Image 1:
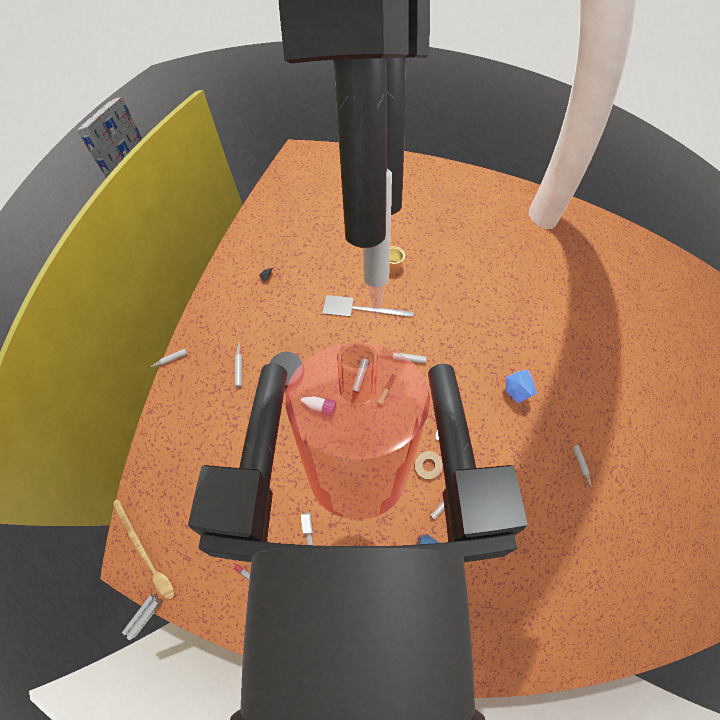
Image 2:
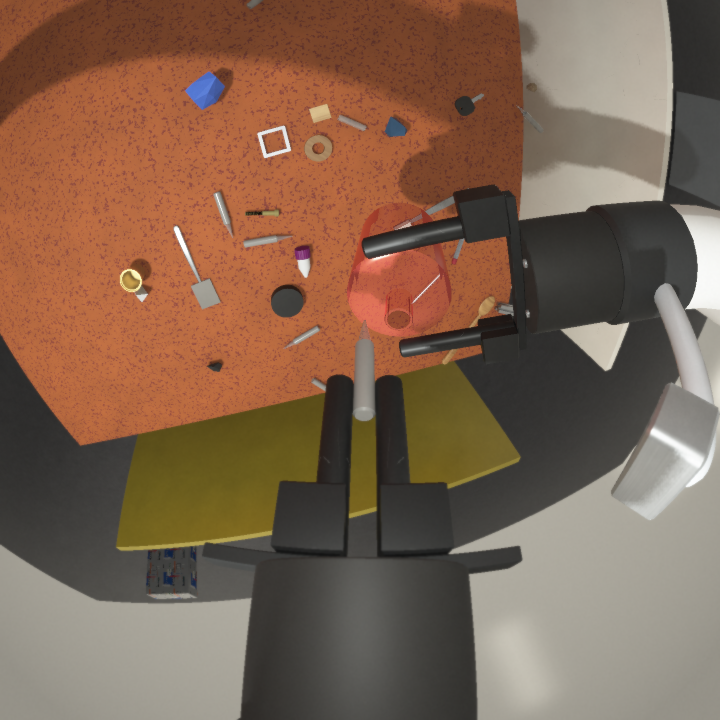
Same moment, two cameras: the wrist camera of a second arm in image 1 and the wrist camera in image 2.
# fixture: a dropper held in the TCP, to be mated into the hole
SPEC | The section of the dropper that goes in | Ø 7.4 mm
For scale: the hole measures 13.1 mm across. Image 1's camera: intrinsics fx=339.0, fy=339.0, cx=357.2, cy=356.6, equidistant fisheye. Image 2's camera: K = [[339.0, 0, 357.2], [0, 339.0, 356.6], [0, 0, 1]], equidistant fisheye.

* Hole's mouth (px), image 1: (357, 355)
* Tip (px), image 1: (376, 317)
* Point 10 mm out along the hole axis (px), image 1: (357, 337)
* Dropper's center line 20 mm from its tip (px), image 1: (376, 280)
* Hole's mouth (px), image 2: (398, 319)
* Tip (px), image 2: (364, 320)
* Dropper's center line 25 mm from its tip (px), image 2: (364, 351)
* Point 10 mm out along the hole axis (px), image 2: (398, 331)
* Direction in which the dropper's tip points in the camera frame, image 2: [0.02, -0.69, 0.72]
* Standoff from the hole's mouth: 5 mm
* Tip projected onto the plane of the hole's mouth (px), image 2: (365, 315)
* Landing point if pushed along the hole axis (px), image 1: (375, 326)

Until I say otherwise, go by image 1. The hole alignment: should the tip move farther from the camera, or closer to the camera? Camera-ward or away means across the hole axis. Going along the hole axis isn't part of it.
Closer

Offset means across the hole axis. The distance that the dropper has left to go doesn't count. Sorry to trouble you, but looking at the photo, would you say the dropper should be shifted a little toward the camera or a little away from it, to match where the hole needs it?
toward

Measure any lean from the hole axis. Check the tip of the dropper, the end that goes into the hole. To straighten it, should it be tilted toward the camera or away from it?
Toward the camera

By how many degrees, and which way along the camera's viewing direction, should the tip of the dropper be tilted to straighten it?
5° toward the camera

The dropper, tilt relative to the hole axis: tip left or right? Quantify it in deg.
2° right

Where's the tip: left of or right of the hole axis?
Right

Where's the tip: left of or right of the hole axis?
Right

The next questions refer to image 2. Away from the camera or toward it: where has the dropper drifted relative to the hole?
Toward it

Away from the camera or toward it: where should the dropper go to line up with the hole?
Away from it
